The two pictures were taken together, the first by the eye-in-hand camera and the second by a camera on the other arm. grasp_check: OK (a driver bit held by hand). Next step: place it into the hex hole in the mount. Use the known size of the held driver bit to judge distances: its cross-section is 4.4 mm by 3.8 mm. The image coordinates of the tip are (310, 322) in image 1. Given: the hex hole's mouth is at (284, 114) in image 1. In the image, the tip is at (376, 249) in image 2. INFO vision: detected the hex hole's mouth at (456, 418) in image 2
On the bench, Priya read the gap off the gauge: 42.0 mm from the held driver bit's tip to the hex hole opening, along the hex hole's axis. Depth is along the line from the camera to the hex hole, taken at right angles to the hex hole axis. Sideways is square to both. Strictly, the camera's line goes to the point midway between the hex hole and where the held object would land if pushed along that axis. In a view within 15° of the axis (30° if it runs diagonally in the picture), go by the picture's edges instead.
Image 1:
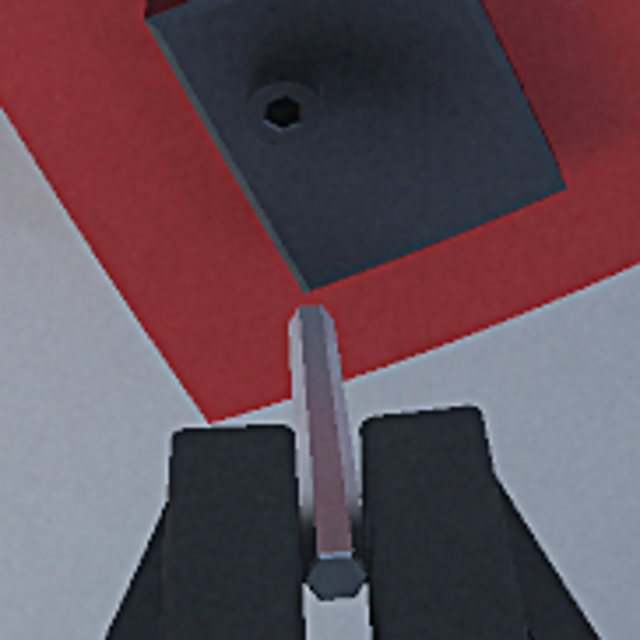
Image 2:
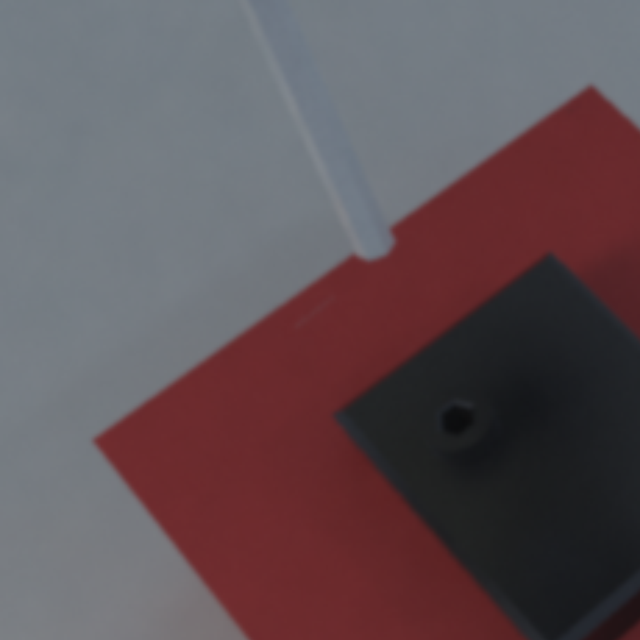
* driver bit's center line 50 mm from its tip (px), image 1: (332, 540)
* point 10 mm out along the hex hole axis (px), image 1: (286, 157)
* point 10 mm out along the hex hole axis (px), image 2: (437, 384)
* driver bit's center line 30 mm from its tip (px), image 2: (273, 22)
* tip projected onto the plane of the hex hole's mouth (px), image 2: (466, 411)
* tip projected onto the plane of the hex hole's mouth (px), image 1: (296, 110)

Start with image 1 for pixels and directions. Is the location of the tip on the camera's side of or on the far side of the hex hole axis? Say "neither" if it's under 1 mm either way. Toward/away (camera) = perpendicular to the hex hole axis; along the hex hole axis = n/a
neither

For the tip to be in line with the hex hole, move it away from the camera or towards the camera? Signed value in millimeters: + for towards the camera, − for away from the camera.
-0.5

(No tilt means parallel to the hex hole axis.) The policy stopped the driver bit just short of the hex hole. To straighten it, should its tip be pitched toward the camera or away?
Its tip should be pitched toward the camera.

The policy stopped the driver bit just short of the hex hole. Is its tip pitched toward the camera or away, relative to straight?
Its tip is pitched away from the camera.

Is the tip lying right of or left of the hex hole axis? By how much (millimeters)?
right, 1.6 mm

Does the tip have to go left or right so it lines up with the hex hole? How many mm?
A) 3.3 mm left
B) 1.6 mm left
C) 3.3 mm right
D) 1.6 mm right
B

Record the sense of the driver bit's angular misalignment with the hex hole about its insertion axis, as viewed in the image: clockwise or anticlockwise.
clockwise

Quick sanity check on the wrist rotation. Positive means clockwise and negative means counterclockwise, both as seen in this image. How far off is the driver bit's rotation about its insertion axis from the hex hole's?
21°

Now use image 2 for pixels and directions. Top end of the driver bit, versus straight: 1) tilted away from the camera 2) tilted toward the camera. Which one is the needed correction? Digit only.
2

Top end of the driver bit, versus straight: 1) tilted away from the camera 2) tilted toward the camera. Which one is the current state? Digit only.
1
